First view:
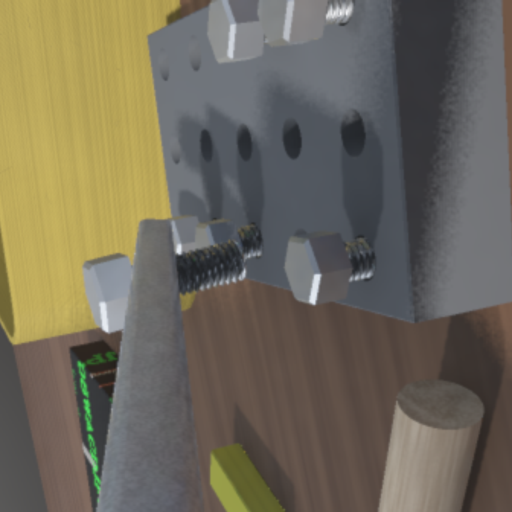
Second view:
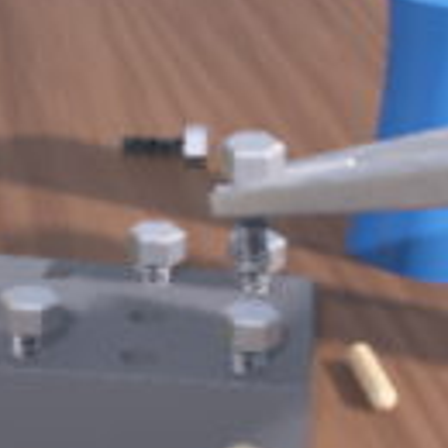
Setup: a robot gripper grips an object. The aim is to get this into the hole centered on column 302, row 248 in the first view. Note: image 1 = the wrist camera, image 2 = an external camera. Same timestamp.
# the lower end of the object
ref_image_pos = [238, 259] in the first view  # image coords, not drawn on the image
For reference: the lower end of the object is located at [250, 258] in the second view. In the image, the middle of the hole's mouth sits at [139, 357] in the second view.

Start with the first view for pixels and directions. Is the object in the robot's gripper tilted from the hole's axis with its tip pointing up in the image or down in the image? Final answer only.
Up

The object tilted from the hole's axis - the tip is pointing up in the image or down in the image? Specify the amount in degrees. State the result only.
Up, 4°

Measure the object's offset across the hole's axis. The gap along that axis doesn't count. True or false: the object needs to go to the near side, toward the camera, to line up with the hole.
False

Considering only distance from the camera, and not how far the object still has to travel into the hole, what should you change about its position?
Move it farther from the camera

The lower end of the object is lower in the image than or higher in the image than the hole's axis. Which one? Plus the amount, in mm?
0 mm
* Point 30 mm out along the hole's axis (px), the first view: [174, 273]
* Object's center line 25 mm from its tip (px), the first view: [110, 292]
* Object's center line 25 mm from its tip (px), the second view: [251, 156]
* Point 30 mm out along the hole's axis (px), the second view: [143, 237]
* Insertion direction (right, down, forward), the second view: [-0.08, 0.88, 0.46]
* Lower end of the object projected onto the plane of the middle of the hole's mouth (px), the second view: [244, 357]
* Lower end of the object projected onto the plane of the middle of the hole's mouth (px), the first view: [358, 236]
